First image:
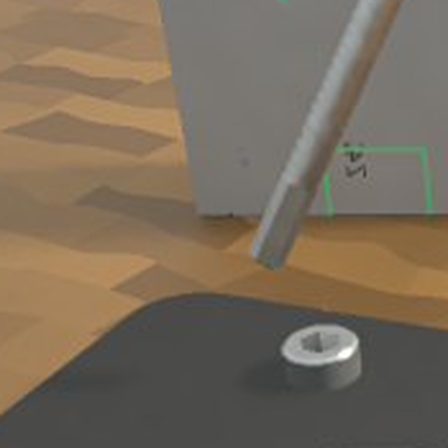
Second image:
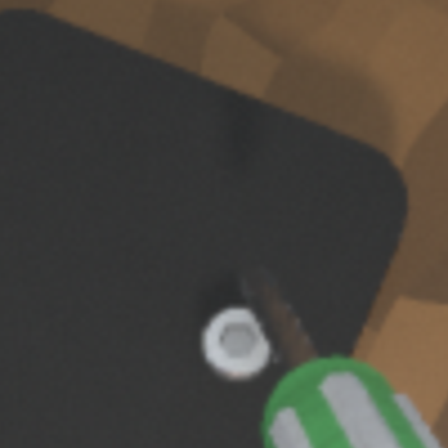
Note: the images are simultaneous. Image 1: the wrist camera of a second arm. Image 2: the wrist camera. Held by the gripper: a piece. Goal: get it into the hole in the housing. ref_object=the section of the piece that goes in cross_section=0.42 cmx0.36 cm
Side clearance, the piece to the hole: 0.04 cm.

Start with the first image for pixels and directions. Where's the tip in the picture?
(265, 261)
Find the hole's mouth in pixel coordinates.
(319, 341)
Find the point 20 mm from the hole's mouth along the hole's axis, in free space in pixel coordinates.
(296, 178)
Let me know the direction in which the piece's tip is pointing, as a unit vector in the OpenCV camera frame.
[-0.45, 0.82, 0.35]
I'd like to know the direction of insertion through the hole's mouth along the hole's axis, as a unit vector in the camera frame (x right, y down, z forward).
[0.04, 0.84, 0.54]
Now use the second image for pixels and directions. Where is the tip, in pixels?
(255, 280)
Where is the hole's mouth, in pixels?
(237, 340)
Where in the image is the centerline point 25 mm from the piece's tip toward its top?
(288, 342)
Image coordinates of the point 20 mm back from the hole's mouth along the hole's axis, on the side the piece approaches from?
(238, 301)
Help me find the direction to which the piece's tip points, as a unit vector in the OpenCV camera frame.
[-0.13, -0.39, 0.91]
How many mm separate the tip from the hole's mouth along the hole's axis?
9.5 mm
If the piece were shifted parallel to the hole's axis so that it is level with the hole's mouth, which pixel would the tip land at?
(254, 299)
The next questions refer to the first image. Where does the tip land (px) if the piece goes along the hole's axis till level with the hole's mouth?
(277, 335)
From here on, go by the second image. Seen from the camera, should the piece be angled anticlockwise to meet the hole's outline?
No
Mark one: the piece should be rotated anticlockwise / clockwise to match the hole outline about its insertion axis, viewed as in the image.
clockwise
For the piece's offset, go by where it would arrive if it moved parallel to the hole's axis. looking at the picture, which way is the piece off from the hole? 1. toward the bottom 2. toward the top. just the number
2
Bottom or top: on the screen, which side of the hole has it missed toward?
top
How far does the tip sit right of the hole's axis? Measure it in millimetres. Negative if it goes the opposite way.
+2.0
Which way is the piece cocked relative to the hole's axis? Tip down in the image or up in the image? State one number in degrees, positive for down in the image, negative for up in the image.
-30
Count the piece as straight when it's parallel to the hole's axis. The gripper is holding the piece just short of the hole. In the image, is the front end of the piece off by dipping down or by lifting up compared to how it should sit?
up
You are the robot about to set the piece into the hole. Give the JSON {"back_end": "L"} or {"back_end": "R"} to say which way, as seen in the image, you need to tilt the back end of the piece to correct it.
{"back_end": "L"}
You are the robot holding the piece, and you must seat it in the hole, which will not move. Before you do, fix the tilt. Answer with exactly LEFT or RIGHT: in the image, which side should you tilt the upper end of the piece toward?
LEFT
